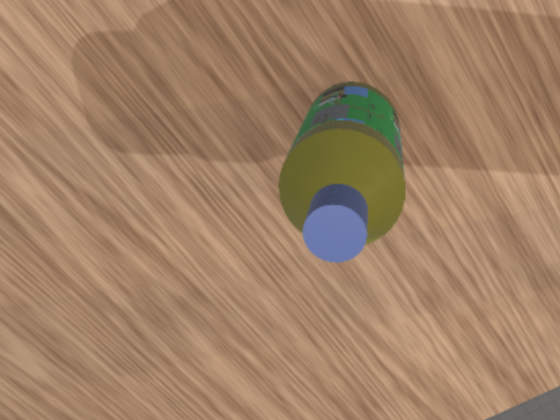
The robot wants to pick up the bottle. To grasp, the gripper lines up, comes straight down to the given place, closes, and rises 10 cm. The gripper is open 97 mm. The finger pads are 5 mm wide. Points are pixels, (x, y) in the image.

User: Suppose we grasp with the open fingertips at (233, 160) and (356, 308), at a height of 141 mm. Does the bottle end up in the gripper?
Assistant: No.
